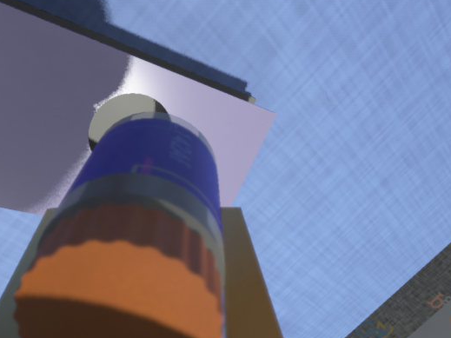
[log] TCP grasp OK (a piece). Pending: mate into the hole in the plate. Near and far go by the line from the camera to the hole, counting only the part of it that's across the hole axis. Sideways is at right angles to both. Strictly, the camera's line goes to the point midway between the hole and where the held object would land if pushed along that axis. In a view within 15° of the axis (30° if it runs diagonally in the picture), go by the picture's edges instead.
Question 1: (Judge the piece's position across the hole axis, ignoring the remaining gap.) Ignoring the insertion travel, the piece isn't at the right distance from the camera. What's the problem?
It's too close to the camera.

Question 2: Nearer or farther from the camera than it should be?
nearer

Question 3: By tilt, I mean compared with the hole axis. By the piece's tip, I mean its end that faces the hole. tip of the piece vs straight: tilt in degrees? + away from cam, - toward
+10°

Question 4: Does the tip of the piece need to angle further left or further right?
Further left
